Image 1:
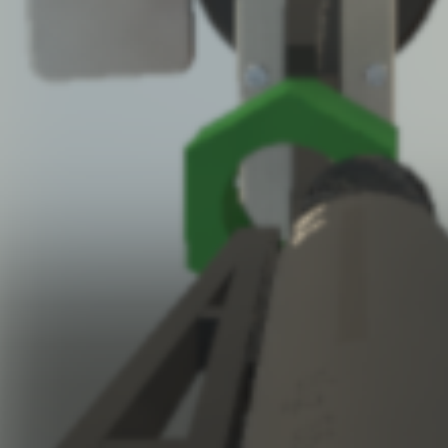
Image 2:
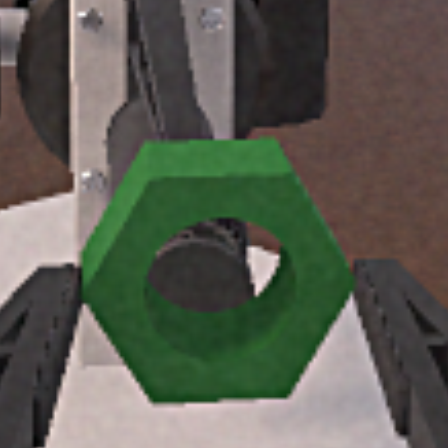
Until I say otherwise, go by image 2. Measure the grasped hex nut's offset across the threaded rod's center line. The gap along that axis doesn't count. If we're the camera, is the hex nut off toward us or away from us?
toward us
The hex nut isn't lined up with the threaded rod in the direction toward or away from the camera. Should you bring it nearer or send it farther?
Farther
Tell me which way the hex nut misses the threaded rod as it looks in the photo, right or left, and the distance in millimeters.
Right, 3.5 millimeters
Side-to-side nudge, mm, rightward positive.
-3.5 mm
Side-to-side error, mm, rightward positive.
3.5 mm
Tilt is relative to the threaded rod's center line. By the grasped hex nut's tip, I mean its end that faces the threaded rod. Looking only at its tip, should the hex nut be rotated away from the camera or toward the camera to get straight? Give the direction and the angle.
Away from the camera, 4°
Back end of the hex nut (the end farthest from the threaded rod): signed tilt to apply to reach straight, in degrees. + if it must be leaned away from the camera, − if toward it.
-4°
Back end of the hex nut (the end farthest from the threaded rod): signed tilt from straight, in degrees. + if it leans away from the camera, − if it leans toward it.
4°
